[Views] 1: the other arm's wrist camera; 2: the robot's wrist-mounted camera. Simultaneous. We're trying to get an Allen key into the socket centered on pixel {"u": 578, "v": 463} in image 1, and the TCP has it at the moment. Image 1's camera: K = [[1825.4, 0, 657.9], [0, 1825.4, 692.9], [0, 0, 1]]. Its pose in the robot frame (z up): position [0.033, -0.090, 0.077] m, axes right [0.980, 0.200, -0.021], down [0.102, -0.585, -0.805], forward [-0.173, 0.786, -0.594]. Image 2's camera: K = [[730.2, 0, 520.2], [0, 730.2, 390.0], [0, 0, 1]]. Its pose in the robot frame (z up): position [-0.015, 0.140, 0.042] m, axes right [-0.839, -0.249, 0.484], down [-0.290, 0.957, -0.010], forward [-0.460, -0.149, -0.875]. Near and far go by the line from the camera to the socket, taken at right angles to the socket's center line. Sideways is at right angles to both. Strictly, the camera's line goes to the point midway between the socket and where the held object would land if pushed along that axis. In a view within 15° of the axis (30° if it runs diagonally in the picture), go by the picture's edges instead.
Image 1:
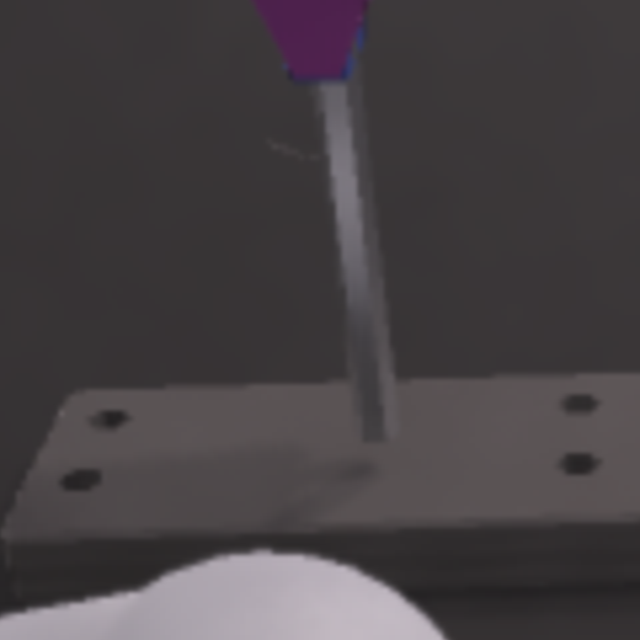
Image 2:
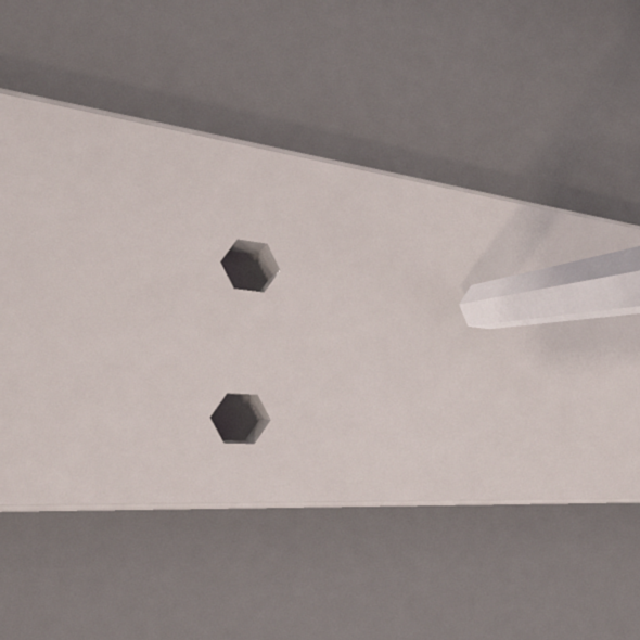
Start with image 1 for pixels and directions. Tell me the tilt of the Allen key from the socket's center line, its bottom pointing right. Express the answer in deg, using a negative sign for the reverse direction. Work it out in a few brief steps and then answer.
Bottom at (378, 435)
30 mm back along its center line: (352, 219)
If it were straight, that would be at (351, 223)
The difference has a component of 1.0 px right
At about 8.03 px/mm, that's 1.0 / 8.03 = 0.1 mm
Its top leans asin(0.1 / 30) = 0° that way
So: 0
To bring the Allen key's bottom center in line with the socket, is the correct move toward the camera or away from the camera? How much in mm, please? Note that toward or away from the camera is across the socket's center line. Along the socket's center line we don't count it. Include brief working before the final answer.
Image 1: bottom at (378, 435), socket at (578, 463)
Image 2: bottom at (479, 307), socket at (250, 265)
Let g be the gap along the axis, d the offset away from image 1's camera, and s the offset to the right in image 1
s ≈ -26.6 mm
In image 1 it looks 5.0 mm out along the axis: 0.87 g + 0.49 d + 0.03 s = 5.0
In image 2 it looks 15.5 mm out along the axis: 0.22 g - 0.71 d - 0.67 s = 15.5
Solving: g = 4.1 mm, d = 4.5 mm
So: toward, 4.5 mm
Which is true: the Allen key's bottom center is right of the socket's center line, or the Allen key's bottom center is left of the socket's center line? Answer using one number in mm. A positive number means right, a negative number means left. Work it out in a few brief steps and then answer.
Bottom at (378, 435), socket at (578, 463)
Gap along the axis ≈ 4.1 mm
Pushed straight in, it lands at (381, 462)
Its miss has a component of 195.9 px left
Scale that way ≈ 7.38 px/mm
Offset = 195.9 / 7.38 = 26.5 mm
So: -26.5
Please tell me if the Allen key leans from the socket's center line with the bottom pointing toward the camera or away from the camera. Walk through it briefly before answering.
If it were straight, the Allen key would be seen about 62° from end-on
It's seen about 64° from end-on
Its top leans 64 - 62 = 2° away from the camera, so its bottom points toward the camera
So: toward
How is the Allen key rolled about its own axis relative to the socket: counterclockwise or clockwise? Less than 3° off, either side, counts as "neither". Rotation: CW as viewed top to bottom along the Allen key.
neither
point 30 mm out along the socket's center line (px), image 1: (567, 254)
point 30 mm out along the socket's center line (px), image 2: (312, 204)
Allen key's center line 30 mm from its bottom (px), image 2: (622, 283)
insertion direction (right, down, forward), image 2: [-0.48, 0.01, 0.88]
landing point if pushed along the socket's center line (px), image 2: (465, 310)
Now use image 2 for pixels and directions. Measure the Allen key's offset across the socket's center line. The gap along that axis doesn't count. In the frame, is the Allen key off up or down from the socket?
down
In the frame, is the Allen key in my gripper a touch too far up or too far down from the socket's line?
down
